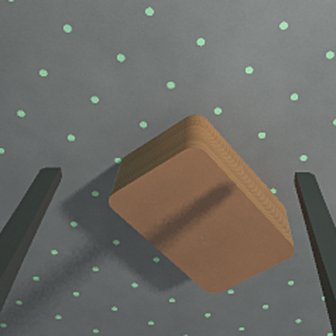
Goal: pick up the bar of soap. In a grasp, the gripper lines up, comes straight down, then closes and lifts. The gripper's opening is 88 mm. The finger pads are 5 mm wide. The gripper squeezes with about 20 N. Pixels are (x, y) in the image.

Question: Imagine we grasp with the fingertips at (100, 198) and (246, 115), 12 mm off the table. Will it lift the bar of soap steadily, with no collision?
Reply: Yes.
